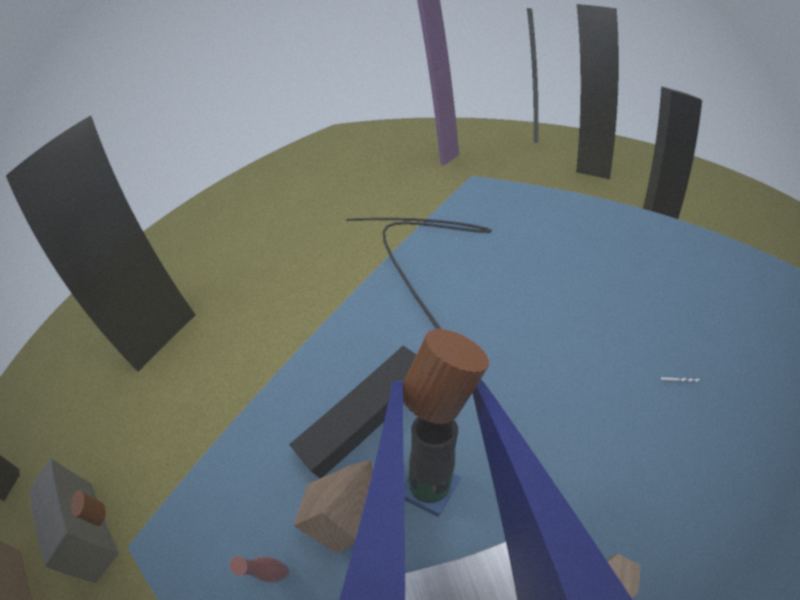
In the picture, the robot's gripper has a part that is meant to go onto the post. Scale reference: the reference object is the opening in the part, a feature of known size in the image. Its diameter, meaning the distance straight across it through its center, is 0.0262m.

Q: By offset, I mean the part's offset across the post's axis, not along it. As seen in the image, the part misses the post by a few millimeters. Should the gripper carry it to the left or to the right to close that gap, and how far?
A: To the right, 3 mm

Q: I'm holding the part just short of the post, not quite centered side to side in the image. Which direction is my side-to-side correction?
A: Rightward.

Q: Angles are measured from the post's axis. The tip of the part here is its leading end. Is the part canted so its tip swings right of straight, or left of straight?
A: Left

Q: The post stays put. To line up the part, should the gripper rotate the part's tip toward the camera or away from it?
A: Rotate the tip 9° away from the camera.
